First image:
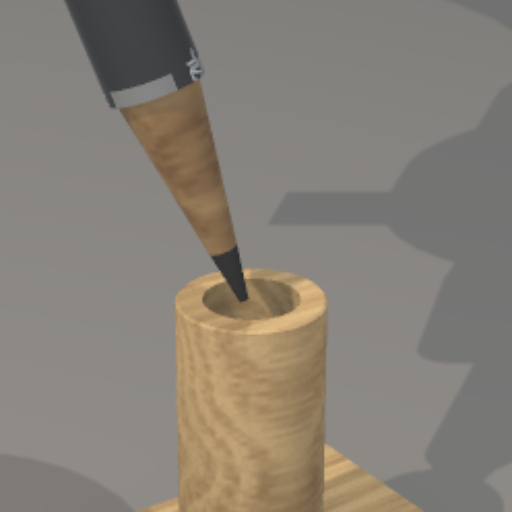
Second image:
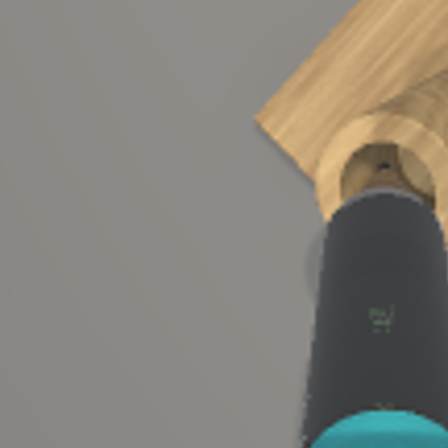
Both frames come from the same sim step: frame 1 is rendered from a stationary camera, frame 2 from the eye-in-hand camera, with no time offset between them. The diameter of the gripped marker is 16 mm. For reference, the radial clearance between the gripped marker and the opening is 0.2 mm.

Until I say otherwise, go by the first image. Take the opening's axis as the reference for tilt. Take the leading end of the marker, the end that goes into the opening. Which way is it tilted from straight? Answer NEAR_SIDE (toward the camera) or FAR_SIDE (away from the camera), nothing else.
NEAR_SIDE

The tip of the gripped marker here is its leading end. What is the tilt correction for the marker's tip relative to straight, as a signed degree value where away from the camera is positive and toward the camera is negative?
+6°

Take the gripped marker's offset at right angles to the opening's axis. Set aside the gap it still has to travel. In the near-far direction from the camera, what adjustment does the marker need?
Move it farther from the camera.

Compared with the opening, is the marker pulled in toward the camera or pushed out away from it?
Pulled in

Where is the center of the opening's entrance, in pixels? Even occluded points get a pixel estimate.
(251, 298)

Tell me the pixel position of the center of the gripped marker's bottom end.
(244, 299)

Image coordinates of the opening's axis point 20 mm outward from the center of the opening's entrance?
(251, 188)

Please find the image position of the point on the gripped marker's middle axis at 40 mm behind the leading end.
(151, 75)

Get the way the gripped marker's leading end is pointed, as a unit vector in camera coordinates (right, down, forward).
[0.30, 0.88, 0.36]

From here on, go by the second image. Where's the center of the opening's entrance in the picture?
(387, 191)

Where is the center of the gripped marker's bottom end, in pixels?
(384, 167)

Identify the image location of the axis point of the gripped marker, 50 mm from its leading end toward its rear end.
(384, 276)

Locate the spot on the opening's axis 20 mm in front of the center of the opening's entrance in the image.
(337, 226)

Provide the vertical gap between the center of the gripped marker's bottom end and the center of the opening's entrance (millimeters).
2 mm

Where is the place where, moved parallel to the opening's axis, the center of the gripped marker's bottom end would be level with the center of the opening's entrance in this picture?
(388, 164)

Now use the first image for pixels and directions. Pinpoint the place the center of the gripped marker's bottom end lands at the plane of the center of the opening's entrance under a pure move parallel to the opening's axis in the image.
(244, 309)
